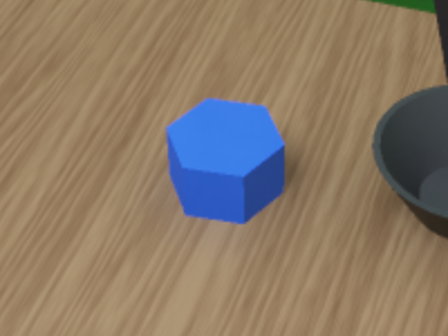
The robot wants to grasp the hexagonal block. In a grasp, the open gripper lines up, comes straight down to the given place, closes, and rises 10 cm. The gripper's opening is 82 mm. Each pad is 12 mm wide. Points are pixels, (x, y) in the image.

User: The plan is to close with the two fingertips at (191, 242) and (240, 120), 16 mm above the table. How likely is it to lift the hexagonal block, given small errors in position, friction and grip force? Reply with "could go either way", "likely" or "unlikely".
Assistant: likely
